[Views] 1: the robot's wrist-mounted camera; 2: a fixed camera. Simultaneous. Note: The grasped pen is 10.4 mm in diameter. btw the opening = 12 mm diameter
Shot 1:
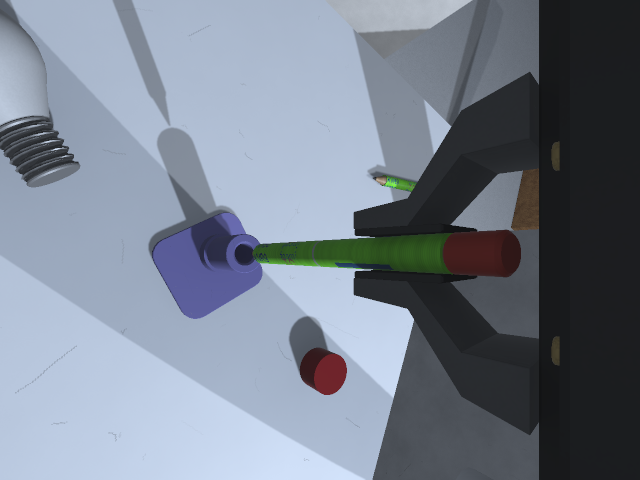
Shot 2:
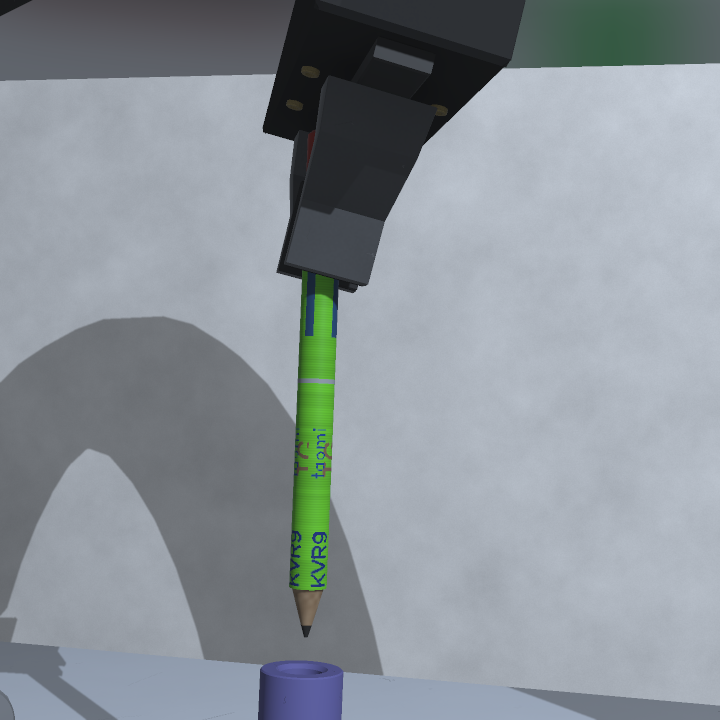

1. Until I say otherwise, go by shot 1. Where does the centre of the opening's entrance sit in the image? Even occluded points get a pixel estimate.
(245, 253)

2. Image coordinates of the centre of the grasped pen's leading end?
(252, 253)

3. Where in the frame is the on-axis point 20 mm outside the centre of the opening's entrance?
(259, 253)

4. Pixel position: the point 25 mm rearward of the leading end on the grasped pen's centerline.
(271, 253)

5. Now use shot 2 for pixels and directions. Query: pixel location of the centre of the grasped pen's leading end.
(305, 637)

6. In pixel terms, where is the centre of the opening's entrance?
(301, 668)

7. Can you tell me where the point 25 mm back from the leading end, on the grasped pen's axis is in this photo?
(309, 546)

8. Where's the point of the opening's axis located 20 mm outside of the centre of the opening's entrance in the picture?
(305, 595)

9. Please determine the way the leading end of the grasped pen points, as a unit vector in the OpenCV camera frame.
[-0.04, 1.00, -0.05]

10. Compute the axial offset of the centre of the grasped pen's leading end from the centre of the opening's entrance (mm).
8.7 mm

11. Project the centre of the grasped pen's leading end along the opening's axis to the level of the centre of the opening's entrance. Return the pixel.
(304, 668)

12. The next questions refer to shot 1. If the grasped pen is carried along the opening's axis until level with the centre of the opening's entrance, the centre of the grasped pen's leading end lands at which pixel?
(246, 253)

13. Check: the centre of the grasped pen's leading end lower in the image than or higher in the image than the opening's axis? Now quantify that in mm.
Lower, 0.1 mm
